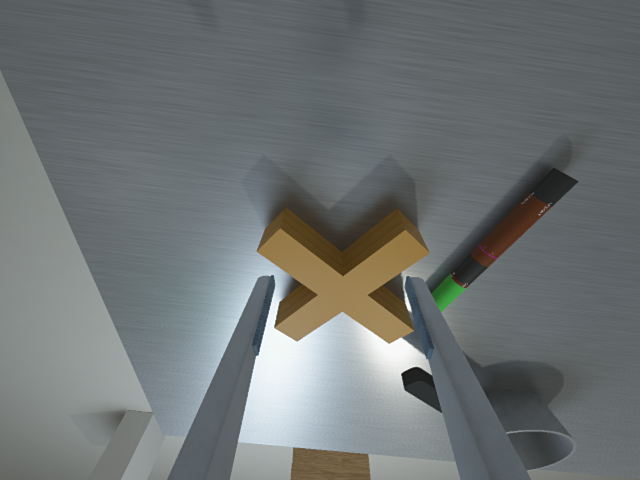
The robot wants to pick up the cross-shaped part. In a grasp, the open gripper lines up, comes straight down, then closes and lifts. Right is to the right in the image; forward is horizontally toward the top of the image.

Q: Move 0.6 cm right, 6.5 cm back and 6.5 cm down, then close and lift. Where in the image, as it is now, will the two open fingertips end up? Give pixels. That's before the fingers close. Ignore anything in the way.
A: (302, 285) and (381, 286)

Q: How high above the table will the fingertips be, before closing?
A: 1.3 cm

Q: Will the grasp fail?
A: No
